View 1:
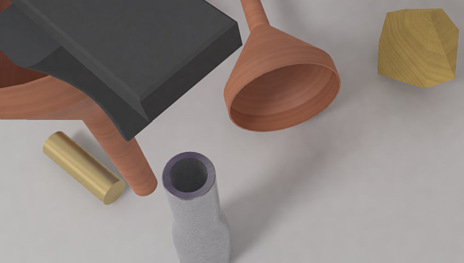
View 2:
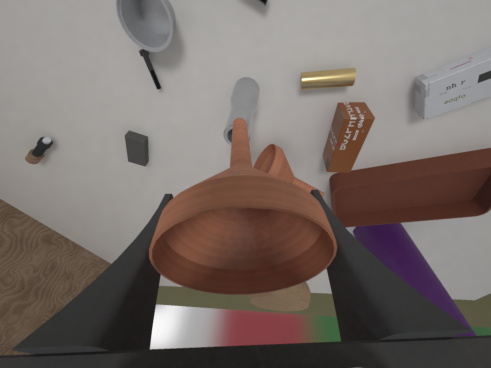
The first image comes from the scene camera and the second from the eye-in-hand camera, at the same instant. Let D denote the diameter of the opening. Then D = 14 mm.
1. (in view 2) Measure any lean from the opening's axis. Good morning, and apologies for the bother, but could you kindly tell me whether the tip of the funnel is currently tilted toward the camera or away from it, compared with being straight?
Away
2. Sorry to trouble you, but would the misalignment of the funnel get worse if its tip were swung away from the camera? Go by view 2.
Yes
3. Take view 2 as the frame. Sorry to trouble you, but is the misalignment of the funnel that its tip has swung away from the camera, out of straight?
Yes
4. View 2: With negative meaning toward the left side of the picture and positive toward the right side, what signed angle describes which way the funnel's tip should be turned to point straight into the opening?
+7°
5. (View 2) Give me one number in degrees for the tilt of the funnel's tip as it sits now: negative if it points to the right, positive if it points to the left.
+7°
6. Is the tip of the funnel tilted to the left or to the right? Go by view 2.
The tip is tilted to the left.
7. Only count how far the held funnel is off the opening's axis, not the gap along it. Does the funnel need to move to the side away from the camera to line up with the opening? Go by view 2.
Yes
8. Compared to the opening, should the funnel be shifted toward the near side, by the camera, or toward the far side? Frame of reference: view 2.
Toward the far side, 15.9 mm.
